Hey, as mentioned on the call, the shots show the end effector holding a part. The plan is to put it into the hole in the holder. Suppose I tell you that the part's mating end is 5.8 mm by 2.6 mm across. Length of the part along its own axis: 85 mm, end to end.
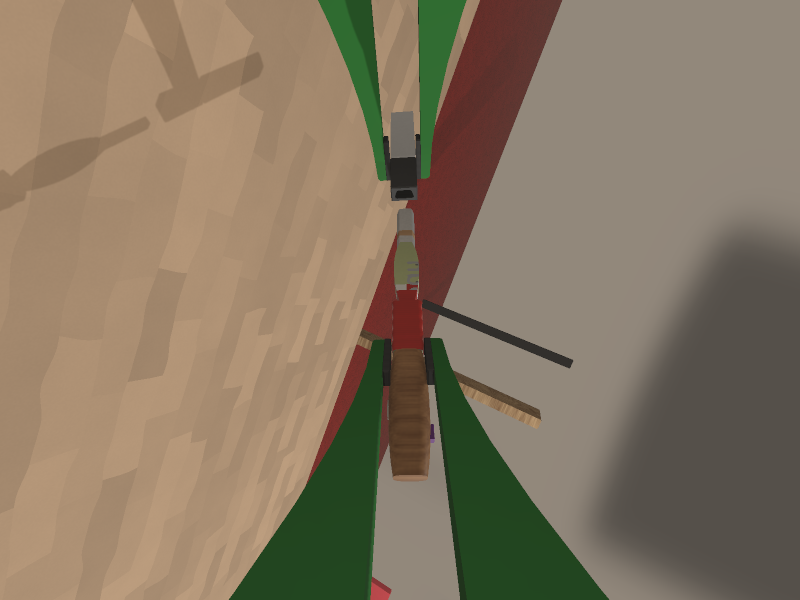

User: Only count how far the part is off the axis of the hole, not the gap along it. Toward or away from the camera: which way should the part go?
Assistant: Toward the camera
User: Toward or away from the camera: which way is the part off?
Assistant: Away from the camera
